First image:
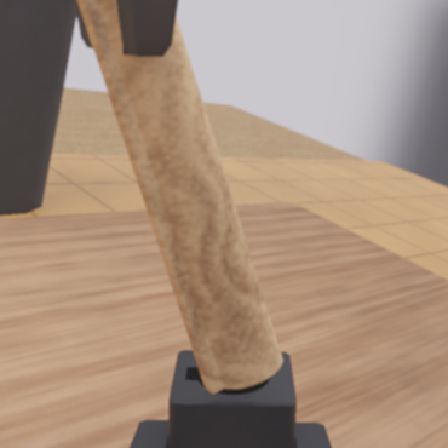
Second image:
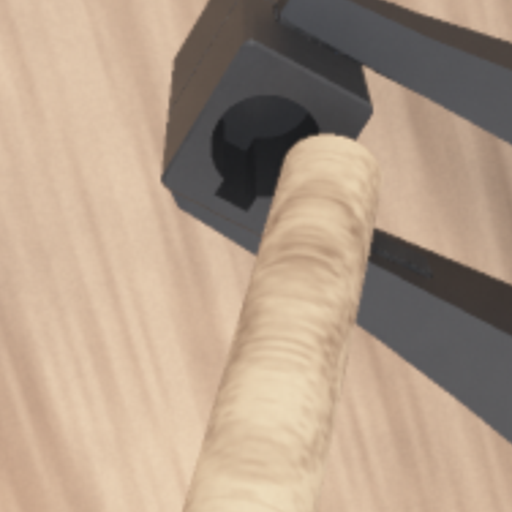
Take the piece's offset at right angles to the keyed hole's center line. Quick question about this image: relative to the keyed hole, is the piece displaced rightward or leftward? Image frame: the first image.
It's displaced rightward.
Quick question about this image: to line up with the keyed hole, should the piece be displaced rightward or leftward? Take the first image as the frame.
It should be displaced leftward.
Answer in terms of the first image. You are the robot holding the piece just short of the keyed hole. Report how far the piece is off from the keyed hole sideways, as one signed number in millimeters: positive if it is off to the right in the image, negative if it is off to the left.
+2.6 mm
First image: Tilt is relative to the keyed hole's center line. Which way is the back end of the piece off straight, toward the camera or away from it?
Away from the camera, by 3°.
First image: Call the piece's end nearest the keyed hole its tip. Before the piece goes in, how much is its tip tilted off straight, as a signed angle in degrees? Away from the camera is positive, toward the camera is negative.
-3°
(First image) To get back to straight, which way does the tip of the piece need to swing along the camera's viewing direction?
Away from the camera
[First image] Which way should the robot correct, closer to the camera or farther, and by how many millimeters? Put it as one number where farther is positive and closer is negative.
+7.0 mm
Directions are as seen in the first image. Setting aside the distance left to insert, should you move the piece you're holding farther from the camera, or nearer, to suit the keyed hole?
Farther
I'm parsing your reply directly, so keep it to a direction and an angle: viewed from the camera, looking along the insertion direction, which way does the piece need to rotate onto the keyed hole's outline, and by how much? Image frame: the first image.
clockwise 29°
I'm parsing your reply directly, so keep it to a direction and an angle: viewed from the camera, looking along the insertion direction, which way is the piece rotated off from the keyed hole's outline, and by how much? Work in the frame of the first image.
counterclockwise 29°
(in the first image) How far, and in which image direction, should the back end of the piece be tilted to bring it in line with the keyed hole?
18° to the right
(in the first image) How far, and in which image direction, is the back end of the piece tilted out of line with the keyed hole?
18° to the left
